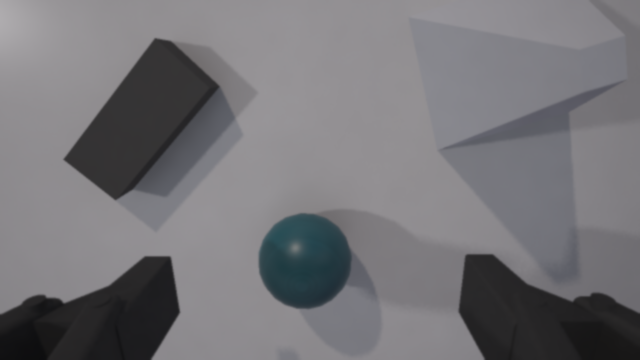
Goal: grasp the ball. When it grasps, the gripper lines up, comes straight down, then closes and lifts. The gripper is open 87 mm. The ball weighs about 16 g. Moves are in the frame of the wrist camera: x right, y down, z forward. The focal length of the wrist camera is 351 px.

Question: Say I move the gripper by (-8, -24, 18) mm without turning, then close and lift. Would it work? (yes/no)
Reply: no

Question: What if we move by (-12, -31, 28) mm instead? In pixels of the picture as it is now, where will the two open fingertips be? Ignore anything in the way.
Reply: (174, 184) and (400, 182)

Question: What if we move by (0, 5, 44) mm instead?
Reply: (217, 266) and (420, 265)
